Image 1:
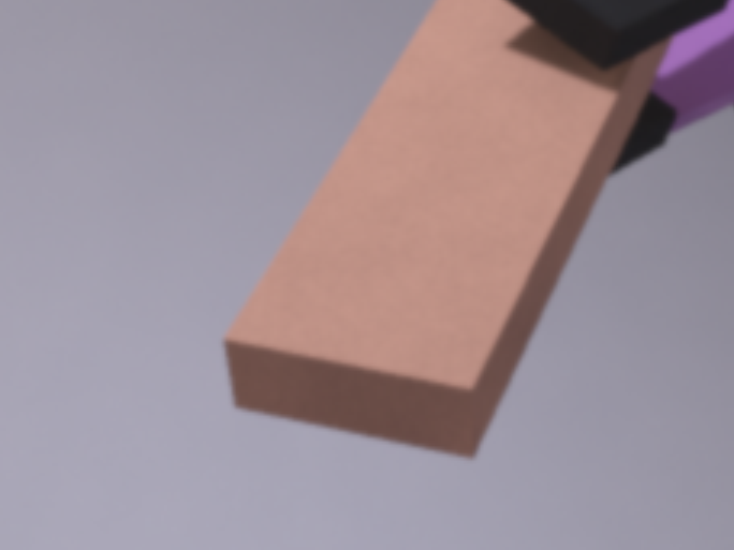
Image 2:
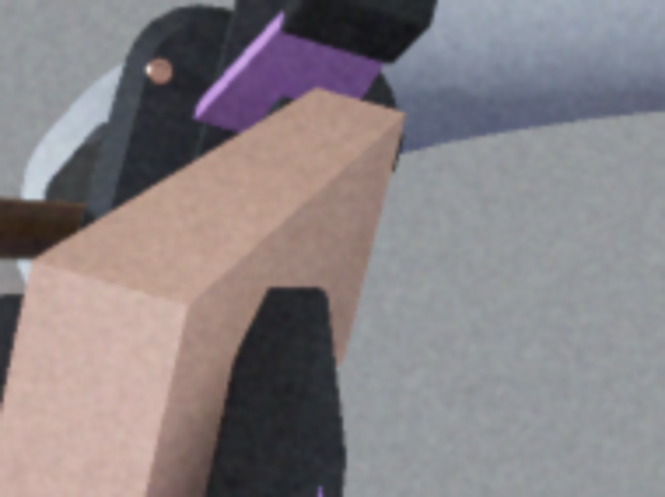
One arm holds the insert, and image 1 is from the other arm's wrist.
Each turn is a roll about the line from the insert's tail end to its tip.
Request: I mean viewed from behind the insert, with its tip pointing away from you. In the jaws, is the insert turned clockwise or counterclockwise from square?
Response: Clockwise
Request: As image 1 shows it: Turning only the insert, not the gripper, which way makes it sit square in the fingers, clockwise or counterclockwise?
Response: Clockwise
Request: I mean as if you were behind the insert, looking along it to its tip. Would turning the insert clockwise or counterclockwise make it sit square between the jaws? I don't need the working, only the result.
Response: Counterclockwise
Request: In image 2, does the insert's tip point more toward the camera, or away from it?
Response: Away
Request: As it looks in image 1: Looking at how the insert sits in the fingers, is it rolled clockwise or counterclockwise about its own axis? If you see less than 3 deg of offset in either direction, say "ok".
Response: Counterclockwise
